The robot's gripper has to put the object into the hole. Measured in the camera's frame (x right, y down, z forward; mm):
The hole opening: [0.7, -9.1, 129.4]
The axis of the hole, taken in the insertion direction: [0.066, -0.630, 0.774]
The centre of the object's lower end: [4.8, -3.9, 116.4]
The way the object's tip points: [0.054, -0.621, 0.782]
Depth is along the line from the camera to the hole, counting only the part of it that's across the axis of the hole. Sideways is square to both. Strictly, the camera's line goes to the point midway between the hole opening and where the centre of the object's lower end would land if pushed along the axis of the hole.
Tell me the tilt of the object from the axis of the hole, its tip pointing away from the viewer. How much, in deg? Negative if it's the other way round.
+1

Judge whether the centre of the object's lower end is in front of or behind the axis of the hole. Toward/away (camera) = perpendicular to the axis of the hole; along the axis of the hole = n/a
In front

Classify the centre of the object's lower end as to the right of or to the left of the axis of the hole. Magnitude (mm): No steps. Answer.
4.7 mm right

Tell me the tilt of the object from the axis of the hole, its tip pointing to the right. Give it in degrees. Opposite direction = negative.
-1
